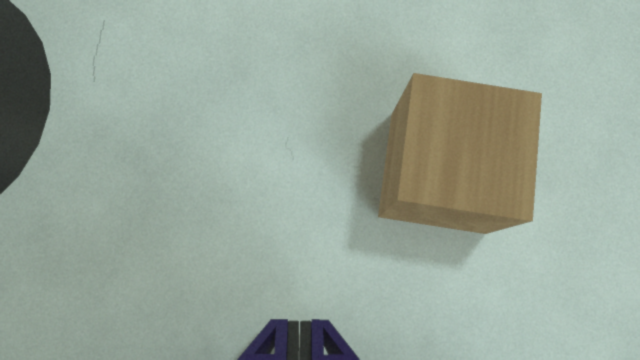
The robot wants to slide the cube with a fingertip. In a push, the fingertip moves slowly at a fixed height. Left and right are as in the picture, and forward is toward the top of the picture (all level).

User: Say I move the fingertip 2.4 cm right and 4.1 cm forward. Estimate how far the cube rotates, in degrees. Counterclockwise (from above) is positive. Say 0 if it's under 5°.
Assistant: -34

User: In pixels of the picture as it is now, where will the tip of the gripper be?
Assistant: (405, 145)

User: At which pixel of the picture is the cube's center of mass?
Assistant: (452, 160)

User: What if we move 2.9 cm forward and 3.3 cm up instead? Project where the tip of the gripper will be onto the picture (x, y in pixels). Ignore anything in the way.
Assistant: (300, 161)

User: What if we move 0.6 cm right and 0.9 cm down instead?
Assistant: (325, 323)

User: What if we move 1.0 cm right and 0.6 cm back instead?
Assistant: (345, 356)
